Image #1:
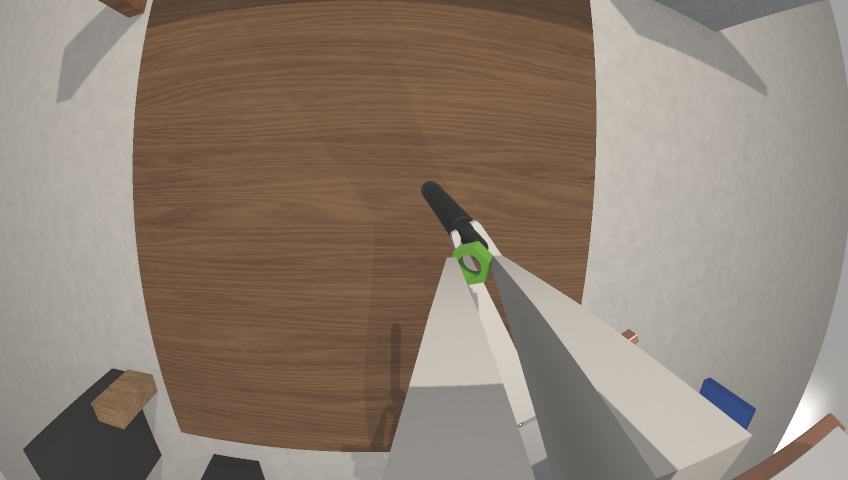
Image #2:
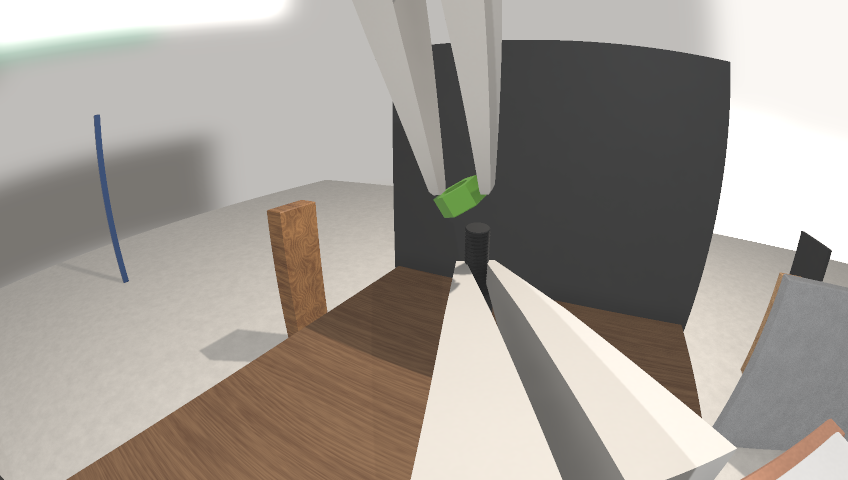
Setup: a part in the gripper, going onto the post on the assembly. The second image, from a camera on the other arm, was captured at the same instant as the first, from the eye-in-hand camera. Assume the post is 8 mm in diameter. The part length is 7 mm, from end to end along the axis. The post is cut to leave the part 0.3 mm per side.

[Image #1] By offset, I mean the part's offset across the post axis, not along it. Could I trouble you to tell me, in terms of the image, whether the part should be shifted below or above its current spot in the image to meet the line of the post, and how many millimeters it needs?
Above, 1.1 mm
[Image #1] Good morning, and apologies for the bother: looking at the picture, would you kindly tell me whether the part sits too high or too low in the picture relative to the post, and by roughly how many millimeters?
Too low, by 1.1 mm
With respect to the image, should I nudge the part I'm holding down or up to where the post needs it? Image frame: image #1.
up
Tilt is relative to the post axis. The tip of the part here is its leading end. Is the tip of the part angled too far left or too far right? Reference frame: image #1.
Too far right
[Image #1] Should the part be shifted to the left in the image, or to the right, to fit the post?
It should be shifted to the right.
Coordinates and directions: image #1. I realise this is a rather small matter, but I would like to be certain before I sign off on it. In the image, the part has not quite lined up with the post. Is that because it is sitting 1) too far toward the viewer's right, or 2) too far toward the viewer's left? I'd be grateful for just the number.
2
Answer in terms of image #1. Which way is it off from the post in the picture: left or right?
Left
